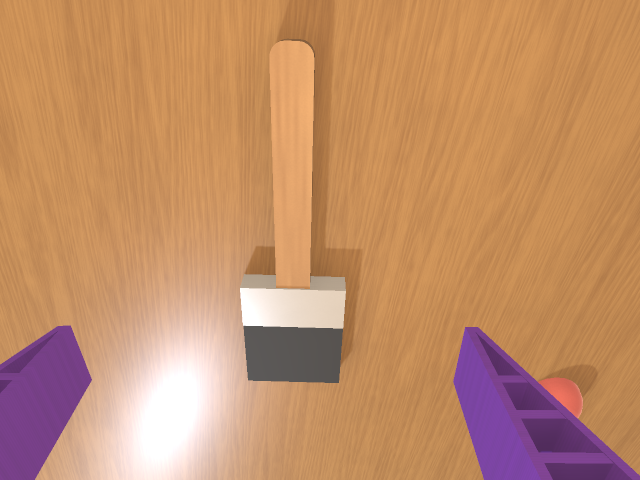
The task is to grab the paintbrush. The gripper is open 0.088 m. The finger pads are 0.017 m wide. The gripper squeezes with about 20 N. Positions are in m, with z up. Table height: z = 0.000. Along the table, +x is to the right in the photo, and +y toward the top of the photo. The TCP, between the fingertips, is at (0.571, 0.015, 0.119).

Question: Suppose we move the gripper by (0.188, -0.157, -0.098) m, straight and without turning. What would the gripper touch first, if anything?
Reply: Nothing

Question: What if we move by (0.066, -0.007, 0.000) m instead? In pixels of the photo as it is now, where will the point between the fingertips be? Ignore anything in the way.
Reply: (545, 376)

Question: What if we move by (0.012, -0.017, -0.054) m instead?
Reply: (321, 281)

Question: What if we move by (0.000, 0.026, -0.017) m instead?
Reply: (271, 223)

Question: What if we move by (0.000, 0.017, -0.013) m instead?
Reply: (271, 263)

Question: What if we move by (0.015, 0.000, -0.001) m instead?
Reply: (334, 352)

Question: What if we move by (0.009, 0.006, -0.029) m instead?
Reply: (310, 266)
